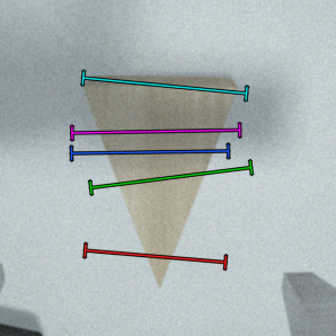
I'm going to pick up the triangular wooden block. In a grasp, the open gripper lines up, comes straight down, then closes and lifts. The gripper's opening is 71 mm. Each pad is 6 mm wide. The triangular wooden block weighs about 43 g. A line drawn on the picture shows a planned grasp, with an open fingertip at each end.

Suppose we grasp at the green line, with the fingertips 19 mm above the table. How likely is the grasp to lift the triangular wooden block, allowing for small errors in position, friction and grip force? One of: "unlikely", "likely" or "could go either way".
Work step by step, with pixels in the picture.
Open fingertips: (90, 187) and (250, 167)
Way in: clear.
The fingers overlap it by 4 mm from their tips.
Width at the pads: 37 mm
Once gripped, the pads press on it about 20° from head-on.
Weight: about 43 g
Center of mass: (160, 153), 9 mm horizontally from the middle of where it's gripped
The pads can hold that.
Answer: likely
